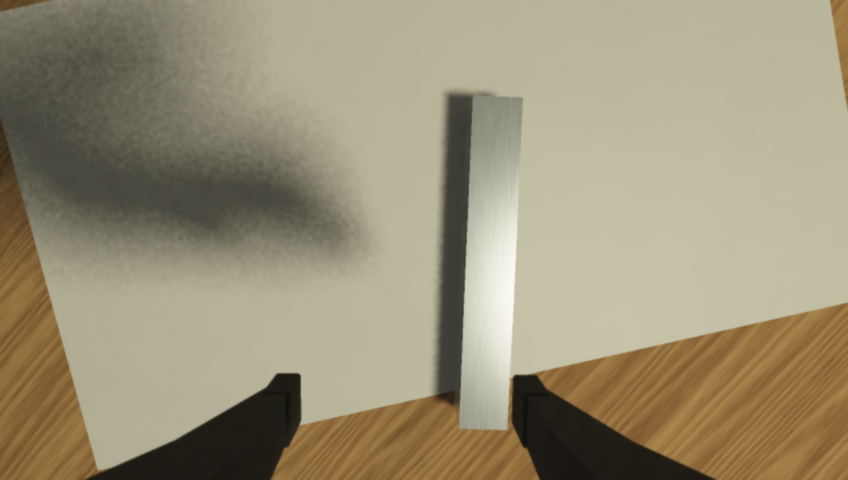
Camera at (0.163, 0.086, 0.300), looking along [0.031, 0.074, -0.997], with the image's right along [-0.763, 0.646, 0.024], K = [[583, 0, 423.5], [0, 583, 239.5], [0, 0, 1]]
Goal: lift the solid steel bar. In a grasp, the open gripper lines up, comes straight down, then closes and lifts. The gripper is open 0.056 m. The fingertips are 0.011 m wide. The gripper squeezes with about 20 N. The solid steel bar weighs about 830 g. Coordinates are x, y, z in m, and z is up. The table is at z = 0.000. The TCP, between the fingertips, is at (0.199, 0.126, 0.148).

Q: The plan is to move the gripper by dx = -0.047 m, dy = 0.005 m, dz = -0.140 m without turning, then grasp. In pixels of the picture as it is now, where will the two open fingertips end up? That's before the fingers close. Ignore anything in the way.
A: (430, 248) and (541, 249)

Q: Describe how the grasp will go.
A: It's held firmly, and lifts cleanly.

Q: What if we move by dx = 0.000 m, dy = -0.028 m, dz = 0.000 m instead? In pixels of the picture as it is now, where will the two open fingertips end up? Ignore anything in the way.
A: (229, 318) and (443, 319)

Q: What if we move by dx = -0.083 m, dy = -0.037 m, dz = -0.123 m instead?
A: (431, 134) and (550, 136)

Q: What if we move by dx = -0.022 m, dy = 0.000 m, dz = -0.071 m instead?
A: (377, 298) and (522, 299)

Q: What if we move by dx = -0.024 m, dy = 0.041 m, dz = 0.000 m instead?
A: (468, 454) and (674, 454)

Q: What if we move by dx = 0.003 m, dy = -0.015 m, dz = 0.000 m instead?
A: (254, 364) and (466, 366)

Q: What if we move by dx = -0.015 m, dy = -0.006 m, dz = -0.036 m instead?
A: (343, 317) and (514, 319)

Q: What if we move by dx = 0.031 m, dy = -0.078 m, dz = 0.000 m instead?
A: (10, 251) and (229, 253)

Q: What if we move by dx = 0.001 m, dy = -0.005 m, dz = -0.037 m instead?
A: (309, 350) and (479, 351)
